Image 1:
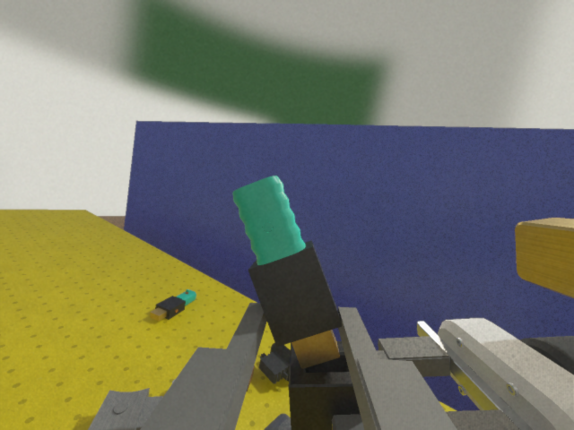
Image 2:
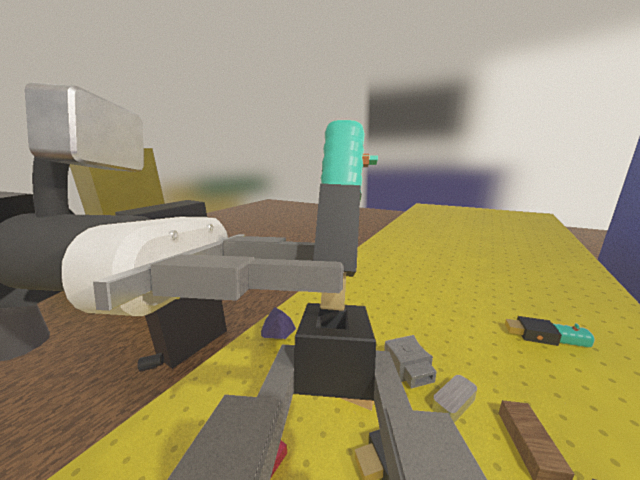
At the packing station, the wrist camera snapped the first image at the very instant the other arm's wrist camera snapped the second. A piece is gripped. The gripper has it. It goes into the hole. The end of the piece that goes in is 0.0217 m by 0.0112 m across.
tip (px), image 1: (320, 356)
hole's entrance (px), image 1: (326, 361)
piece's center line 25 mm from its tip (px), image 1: (304, 314)
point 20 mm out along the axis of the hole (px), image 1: (324, 326)
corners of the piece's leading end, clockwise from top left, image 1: (302, 355), (336, 344), (339, 357), (302, 368)
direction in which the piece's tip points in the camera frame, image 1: [0.35, 0.94, 0.00]
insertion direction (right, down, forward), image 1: [0.06, 1.00, 0.05]
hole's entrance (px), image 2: (332, 317)
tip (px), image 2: (332, 308)
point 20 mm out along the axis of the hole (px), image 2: (334, 277)
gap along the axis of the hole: 3.3 mm
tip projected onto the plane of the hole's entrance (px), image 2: (332, 314)
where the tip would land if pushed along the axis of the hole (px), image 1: (320, 362)

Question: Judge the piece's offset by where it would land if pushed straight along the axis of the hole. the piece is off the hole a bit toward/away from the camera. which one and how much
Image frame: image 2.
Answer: away, 3.3 mm

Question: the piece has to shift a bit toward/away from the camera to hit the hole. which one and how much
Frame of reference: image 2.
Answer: toward, 3.3 mm

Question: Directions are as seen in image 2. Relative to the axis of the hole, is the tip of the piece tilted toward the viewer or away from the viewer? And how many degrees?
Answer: 17 deg toward

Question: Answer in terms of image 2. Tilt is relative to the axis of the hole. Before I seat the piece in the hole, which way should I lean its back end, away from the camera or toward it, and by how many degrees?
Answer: Toward the camera, by 17 degrees.

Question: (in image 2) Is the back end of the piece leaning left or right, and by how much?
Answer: Right, 2°

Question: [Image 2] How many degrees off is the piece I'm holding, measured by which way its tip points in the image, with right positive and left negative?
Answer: -2°

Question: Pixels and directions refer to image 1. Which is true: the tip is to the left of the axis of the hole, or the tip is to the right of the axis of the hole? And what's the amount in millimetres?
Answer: 3.2 mm left

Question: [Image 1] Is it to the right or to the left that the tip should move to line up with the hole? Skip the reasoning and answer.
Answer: right

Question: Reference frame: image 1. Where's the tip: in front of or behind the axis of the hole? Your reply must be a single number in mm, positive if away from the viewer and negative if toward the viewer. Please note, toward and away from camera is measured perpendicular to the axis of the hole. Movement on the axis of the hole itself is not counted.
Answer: -0.4

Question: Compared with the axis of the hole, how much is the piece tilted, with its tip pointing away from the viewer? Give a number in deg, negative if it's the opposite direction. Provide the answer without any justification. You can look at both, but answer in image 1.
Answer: -1
